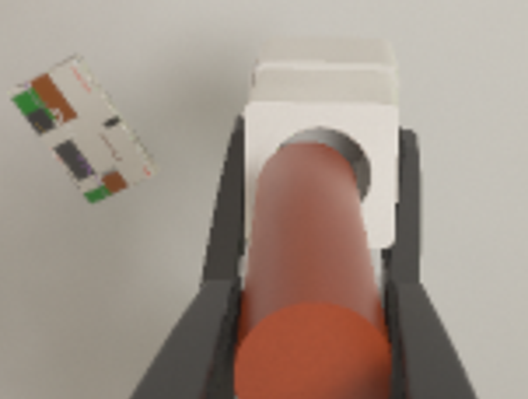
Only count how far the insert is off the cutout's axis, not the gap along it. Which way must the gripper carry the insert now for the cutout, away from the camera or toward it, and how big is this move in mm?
Toward the camera, 1.8 mm.
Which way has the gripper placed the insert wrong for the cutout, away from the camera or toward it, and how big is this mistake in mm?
Away from the camera, 1.8 mm.
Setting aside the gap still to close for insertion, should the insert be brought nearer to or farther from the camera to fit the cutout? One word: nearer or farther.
nearer
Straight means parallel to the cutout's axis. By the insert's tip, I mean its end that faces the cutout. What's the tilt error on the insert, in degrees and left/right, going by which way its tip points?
3° left
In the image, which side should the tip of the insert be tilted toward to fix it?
Right
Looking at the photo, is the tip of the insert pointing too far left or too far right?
It's pointing too far left.
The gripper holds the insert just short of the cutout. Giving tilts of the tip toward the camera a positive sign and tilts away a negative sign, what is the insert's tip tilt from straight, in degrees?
-2°
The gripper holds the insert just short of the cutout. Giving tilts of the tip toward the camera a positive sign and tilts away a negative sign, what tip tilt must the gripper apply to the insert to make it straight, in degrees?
+2°
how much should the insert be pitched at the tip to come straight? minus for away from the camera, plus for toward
+2°
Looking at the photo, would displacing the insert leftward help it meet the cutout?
No
